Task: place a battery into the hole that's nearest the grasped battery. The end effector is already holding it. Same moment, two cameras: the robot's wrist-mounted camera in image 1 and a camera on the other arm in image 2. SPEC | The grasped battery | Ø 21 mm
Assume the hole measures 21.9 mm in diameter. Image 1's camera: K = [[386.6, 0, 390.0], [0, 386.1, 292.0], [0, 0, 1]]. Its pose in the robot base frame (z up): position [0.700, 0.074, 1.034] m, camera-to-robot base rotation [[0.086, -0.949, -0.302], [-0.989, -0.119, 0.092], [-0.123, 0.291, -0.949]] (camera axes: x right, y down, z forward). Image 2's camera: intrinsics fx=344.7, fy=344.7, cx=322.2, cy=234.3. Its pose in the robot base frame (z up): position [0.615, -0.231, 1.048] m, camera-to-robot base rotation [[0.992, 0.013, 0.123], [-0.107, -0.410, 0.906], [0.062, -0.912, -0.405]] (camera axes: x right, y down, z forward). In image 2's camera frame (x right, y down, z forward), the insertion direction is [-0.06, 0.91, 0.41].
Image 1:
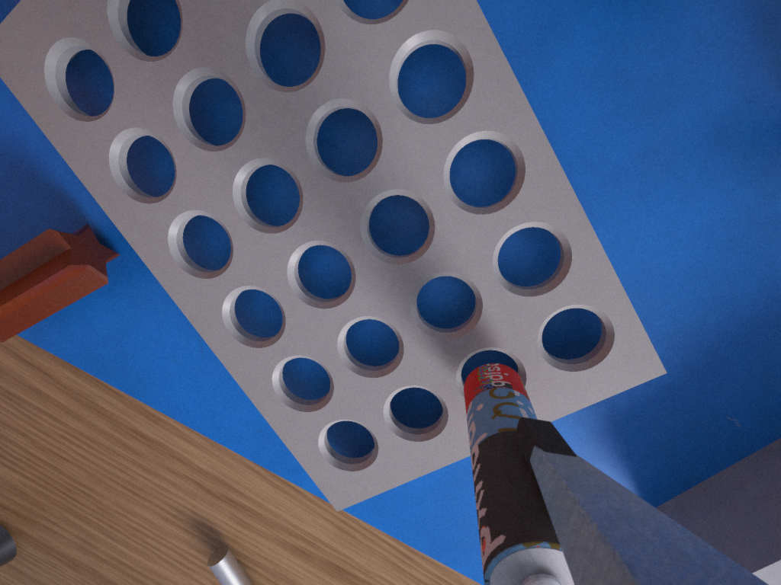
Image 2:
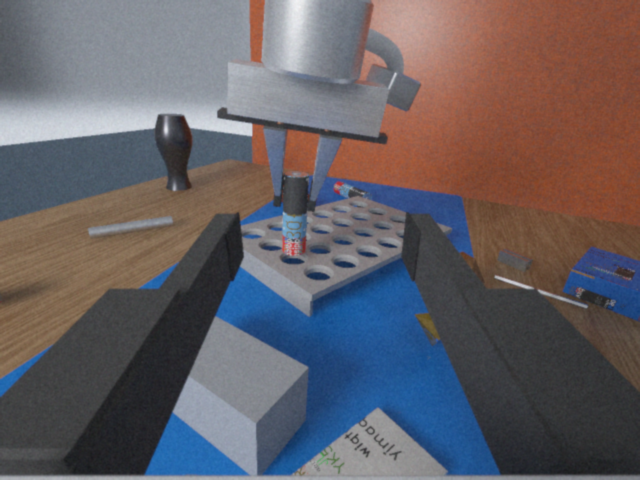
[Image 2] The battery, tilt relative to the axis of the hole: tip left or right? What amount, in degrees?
0°
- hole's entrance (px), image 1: (490, 378)
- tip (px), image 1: (493, 389)
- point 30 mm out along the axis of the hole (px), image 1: (502, 428)
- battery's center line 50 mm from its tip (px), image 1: (520, 501)
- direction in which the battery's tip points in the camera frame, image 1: [0.12, -0.29, 0.95]
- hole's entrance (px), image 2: (293, 257)
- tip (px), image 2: (293, 250)
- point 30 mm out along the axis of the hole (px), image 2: (294, 227)
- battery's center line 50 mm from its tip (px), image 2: (295, 197)
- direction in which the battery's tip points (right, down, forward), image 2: [-0.06, 0.91, 0.41]
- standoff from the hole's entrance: 7.3 mm
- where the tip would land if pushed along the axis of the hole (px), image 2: (293, 257)
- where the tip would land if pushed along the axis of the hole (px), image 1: (490, 378)
